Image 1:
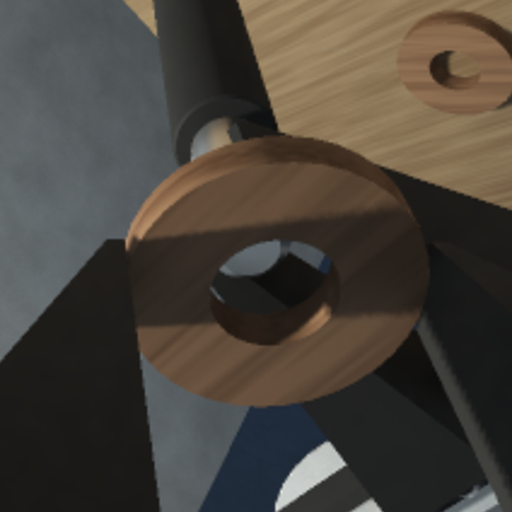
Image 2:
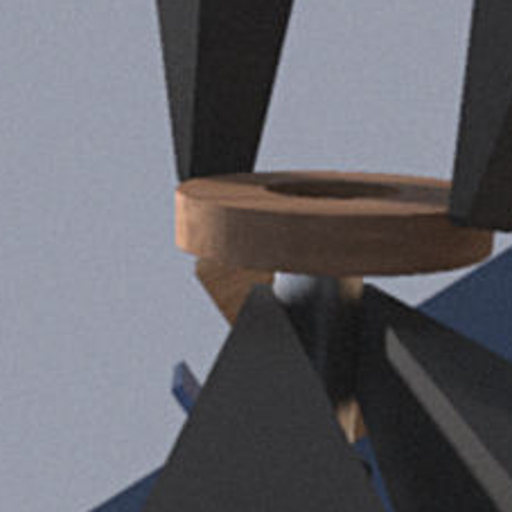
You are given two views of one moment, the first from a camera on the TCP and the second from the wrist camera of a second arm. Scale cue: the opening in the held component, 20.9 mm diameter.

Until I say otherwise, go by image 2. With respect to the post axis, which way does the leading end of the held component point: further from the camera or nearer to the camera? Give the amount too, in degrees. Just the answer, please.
0°
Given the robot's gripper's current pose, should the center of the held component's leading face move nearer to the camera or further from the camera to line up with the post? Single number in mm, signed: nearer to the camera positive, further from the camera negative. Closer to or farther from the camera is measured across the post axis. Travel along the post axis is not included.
-2.7
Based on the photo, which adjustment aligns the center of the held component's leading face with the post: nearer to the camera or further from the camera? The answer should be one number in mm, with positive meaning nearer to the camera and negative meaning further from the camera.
-2.7
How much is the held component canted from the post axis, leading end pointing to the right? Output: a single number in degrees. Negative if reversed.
0
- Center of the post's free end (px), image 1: [250, 251]
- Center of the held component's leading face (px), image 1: [267, 264]
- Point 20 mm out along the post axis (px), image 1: [267, 326]
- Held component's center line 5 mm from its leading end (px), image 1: [271, 281]
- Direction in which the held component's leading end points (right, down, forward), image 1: [0.01, -0.58, 0.82]
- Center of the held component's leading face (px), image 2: [329, 243]
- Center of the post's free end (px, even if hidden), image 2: [320, 250]
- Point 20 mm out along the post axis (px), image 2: [326, 124]
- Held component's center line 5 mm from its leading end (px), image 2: [330, 211]
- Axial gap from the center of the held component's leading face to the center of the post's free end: 1.8 mm
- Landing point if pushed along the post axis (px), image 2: [328, 254]
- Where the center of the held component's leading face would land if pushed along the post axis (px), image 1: [265, 257]
